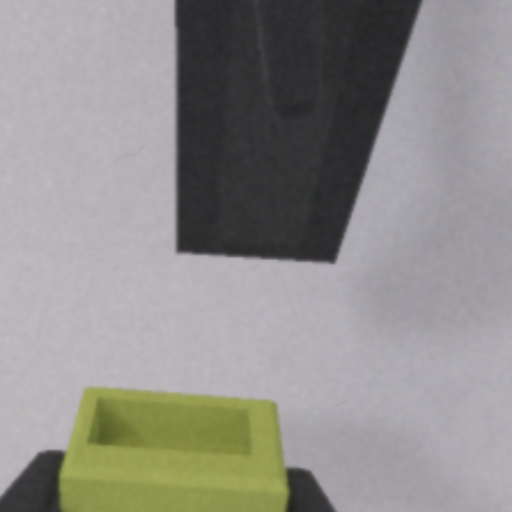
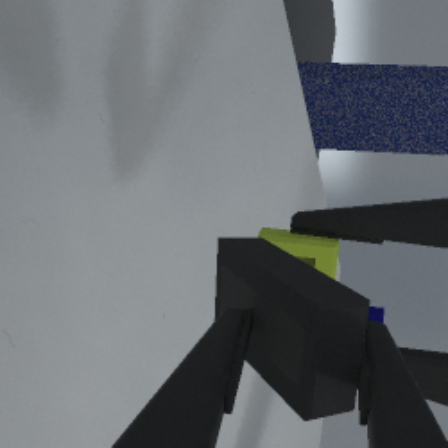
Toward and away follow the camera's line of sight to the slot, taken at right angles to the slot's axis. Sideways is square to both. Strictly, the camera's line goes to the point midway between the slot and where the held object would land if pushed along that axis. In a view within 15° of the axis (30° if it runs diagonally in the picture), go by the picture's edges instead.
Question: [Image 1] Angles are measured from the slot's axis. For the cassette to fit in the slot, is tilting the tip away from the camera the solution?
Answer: No
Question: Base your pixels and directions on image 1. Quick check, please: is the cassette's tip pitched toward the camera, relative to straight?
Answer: No
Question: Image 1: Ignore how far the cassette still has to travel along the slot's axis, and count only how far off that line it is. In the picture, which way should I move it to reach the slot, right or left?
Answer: left
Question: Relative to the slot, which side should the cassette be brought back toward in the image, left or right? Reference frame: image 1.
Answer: Left
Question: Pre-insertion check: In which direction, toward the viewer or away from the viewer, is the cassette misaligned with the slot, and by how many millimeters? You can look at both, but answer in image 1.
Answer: Away from the viewer, 16 mm
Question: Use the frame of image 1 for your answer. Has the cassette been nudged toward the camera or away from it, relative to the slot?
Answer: Away from it
